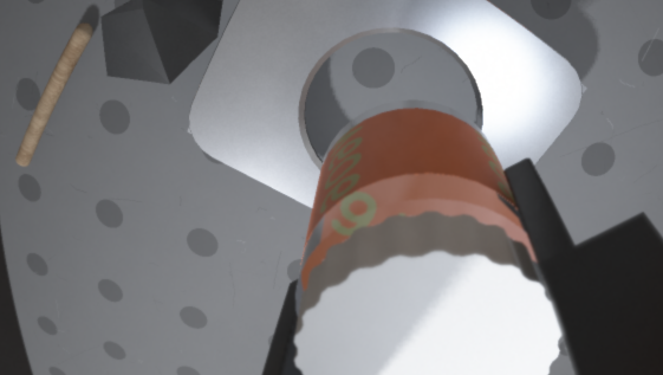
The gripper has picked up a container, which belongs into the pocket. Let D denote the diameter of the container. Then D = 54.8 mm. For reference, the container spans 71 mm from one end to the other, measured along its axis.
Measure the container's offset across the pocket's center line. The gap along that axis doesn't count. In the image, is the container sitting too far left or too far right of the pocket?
Right
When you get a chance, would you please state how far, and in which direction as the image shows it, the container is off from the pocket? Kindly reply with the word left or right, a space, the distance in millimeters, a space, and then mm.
right 6 mm
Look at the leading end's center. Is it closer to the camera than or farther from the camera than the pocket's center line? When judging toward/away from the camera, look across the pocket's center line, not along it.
Farther
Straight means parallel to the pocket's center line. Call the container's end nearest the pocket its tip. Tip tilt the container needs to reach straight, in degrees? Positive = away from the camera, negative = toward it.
+2°
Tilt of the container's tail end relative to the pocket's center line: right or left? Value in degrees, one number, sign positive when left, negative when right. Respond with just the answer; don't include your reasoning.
-2
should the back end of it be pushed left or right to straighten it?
left
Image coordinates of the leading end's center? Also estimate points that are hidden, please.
[409, 182]
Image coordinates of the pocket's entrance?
[390, 119]
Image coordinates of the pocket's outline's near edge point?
[388, 33]
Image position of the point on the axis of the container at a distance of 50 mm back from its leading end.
[422, 289]
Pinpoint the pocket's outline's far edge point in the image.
[393, 196]
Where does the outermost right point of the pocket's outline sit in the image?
[478, 118]
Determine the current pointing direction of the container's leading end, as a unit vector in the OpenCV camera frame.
[-0.06, -0.61, 0.79]
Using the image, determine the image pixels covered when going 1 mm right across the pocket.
2.8
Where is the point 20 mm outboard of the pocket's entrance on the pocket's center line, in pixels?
[390, 139]
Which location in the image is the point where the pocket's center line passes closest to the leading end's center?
[389, 156]
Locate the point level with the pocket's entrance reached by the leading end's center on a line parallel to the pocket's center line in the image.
[407, 141]
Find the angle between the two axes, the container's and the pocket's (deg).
3°
